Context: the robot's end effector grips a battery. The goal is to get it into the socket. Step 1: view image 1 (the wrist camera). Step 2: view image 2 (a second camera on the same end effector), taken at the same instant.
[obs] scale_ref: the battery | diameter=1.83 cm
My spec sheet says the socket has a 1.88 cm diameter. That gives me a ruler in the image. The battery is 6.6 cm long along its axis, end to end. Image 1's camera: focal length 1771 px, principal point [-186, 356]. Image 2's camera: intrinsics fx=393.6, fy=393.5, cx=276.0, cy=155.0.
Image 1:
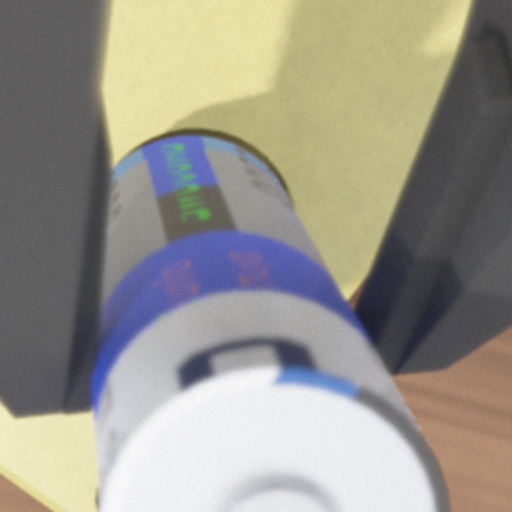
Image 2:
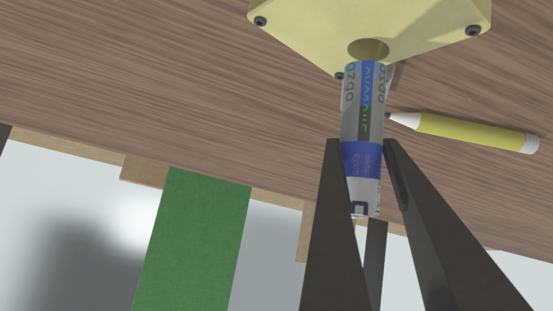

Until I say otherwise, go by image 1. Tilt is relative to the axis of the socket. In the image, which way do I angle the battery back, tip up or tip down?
Tip down

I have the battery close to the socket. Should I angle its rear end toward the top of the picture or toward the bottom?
Top

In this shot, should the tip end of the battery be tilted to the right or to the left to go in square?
It should be tilted to the right.

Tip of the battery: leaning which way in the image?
Left

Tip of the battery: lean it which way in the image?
Right
